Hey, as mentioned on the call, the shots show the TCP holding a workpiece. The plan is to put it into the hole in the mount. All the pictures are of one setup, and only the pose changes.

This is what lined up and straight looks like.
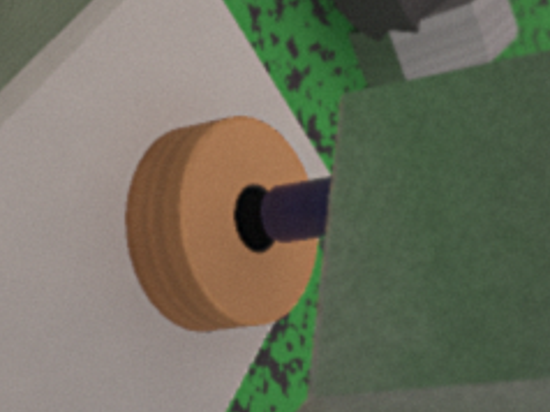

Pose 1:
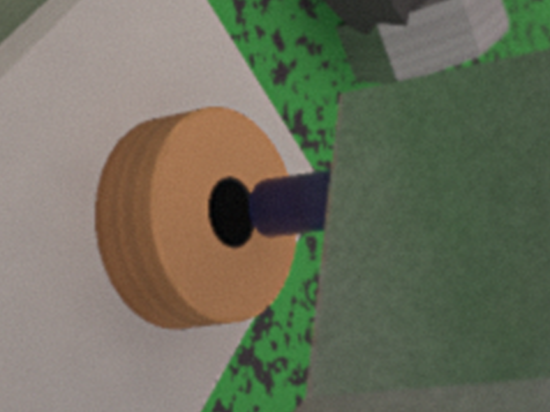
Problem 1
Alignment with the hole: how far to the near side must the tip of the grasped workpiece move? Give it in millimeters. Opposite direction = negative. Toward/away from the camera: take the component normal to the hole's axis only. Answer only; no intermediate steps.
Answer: 1.8

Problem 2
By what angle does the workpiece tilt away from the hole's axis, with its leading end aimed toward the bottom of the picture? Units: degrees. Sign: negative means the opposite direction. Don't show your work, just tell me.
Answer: -1
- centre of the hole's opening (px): [232, 212]

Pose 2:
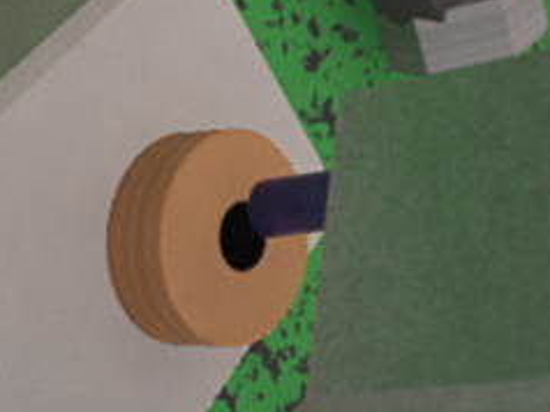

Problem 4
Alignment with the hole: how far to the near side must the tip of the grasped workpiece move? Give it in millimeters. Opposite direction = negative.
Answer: 0.9

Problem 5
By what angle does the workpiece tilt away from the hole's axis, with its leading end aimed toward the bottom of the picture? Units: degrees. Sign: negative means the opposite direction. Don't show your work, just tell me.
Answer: 5
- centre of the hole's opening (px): [243, 236]

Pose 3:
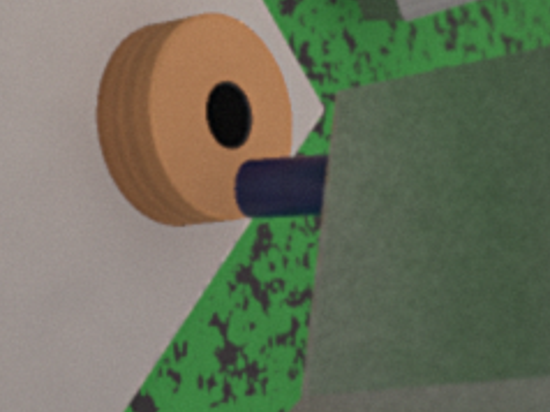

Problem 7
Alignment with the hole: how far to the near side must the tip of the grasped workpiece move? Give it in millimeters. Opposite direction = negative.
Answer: -2.9

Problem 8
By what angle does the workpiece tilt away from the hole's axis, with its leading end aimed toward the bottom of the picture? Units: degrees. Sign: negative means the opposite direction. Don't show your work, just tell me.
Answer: -4
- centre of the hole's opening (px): [229, 115]

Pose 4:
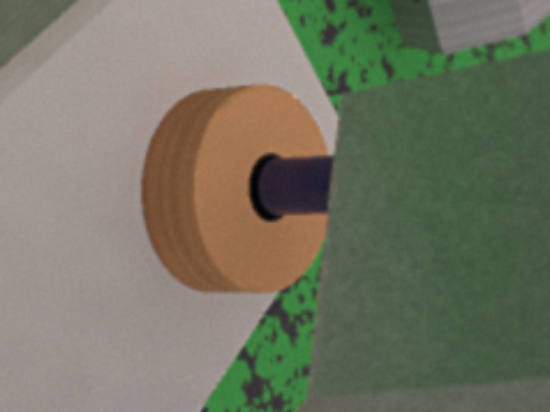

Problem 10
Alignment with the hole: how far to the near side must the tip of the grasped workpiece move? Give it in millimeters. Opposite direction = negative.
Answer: -0.2

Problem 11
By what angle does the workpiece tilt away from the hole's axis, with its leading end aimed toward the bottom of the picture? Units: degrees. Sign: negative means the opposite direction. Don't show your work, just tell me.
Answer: 0
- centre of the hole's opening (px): [271, 187]
